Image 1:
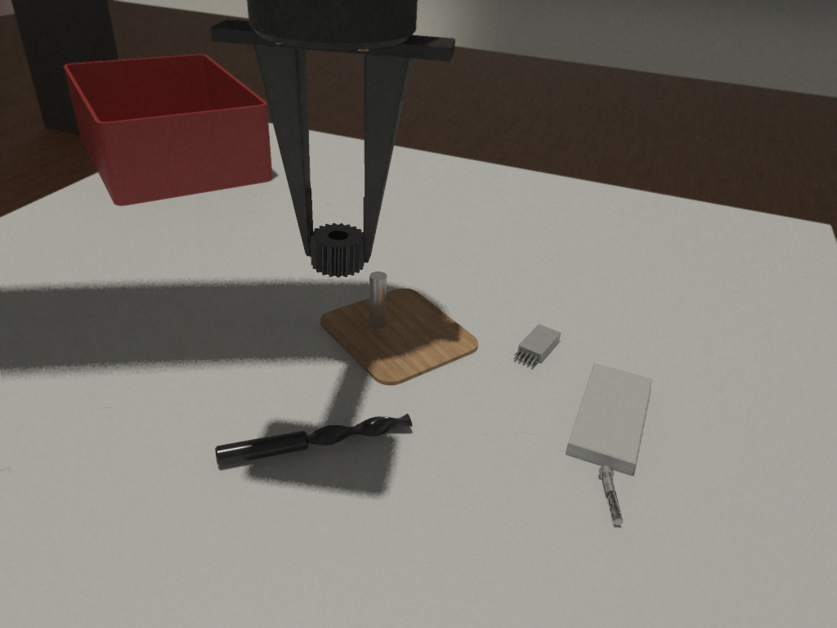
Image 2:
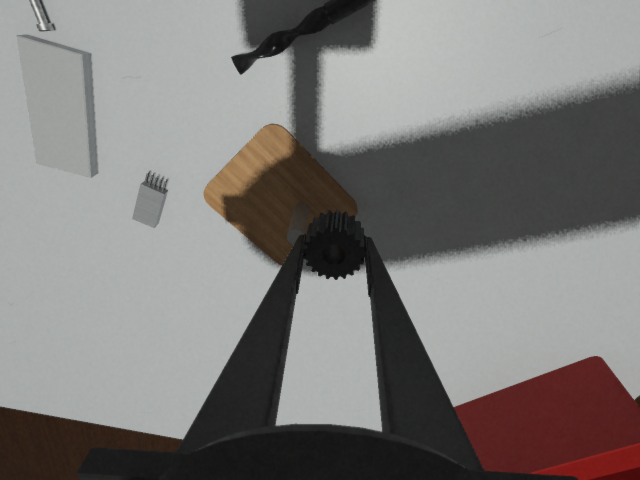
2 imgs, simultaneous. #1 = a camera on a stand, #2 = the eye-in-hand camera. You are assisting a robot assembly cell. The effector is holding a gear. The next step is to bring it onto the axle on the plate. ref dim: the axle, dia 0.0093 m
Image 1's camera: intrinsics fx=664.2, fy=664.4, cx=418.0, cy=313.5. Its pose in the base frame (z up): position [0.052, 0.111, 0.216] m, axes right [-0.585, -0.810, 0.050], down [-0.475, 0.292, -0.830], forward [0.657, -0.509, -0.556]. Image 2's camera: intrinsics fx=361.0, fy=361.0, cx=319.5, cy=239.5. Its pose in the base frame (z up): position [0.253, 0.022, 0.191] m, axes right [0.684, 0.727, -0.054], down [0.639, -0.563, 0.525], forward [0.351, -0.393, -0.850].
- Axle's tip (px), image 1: [378, 275]
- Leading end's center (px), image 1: [337, 264]
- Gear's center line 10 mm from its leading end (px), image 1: [338, 247]
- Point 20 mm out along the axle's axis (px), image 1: [378, 242]
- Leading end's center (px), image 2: [335, 235]
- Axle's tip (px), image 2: [295, 237]
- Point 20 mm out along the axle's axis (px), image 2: [291, 259]
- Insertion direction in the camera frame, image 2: [0.05, -0.52, 0.85]
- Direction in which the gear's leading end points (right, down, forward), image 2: [0.09, -0.52, 0.85]
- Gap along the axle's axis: 8.6 mm
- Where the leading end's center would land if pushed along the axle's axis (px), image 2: [336, 226]
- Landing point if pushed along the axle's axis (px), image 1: [338, 278]

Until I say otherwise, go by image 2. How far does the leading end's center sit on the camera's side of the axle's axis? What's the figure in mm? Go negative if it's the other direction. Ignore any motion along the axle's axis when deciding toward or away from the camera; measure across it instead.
9.4

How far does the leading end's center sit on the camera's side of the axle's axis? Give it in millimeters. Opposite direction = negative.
9.4

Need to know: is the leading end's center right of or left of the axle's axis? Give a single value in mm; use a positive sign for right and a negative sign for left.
19.4

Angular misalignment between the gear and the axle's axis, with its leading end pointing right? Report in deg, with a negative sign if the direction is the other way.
2

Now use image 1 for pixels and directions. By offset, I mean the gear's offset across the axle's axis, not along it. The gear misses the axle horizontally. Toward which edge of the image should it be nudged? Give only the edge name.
right

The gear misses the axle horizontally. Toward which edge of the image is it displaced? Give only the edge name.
left
